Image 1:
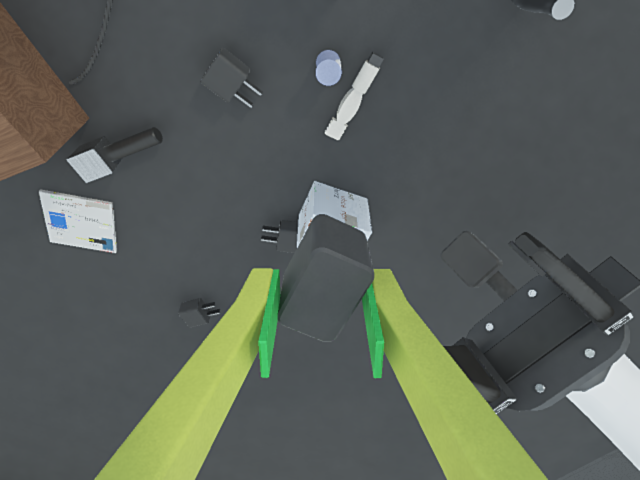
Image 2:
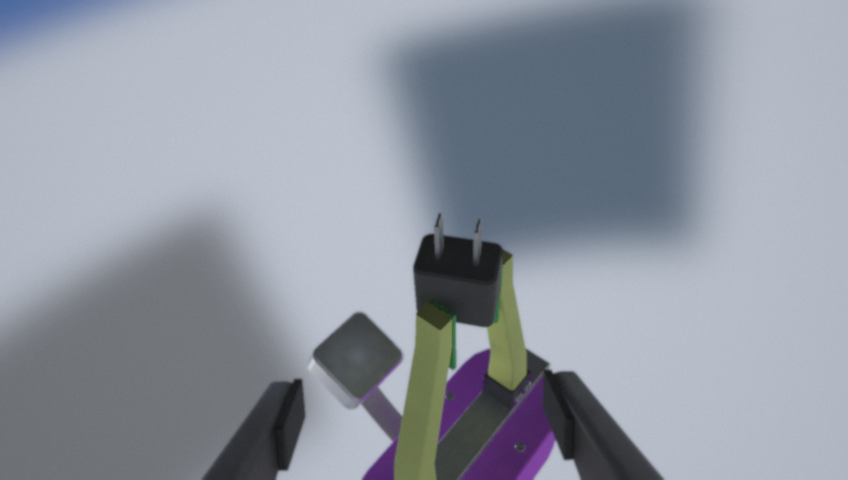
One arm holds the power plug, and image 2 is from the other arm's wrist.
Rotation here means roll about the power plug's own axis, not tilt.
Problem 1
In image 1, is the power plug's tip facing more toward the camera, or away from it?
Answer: Away
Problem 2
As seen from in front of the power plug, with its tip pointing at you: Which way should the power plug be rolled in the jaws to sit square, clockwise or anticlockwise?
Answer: Clockwise
